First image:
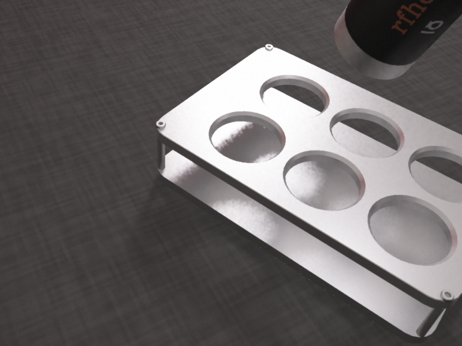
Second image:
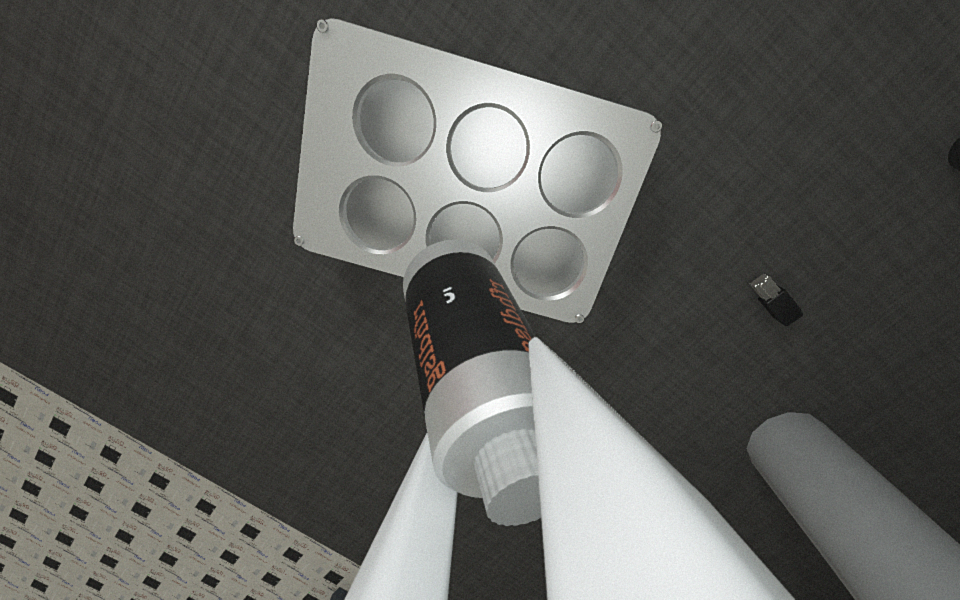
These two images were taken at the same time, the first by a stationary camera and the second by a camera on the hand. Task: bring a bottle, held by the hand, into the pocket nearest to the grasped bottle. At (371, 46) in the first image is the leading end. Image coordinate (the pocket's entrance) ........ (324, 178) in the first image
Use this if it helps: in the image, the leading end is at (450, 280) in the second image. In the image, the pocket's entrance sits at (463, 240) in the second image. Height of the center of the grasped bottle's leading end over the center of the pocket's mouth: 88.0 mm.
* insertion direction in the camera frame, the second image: [0.06, -0.36, 0.93]
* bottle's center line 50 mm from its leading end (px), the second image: (478, 360)
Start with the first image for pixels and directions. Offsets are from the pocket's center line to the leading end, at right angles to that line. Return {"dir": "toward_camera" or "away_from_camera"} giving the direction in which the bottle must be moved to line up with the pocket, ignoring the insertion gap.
{"dir": "toward_camera"}
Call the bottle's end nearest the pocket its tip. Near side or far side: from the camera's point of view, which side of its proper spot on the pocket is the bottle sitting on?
Far side
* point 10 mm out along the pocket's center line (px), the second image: (462, 244)
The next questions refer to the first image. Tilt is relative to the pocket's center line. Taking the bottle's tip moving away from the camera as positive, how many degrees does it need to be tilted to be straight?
-14.2°
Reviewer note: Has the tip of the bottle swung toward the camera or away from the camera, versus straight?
The tip has swung 14.2° away from the camera.
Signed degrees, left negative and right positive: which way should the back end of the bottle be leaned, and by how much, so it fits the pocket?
-16.5°
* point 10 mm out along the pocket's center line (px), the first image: (327, 166)
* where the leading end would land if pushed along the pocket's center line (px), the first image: (329, 176)
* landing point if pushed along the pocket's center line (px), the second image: (468, 235)
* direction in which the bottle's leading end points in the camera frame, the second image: [-0.24, -0.55, 0.80]
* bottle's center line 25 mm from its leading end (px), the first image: (400, 9)
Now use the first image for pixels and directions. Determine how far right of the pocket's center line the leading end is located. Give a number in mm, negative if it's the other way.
2.8
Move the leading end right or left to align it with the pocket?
left
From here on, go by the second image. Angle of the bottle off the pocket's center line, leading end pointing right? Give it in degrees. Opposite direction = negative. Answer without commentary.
-17.1
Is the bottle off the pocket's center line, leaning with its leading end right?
no
